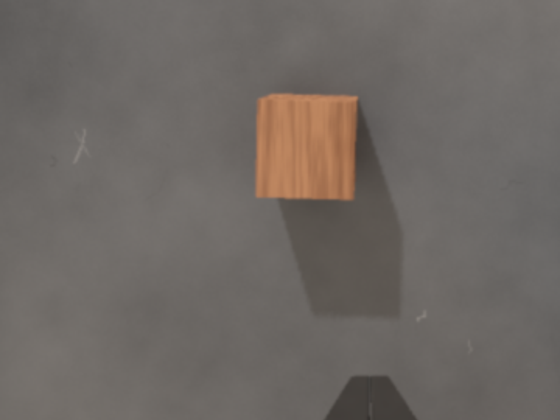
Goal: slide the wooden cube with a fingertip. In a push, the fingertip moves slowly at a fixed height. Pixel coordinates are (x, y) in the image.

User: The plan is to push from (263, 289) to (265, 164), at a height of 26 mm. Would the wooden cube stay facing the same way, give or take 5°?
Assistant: No
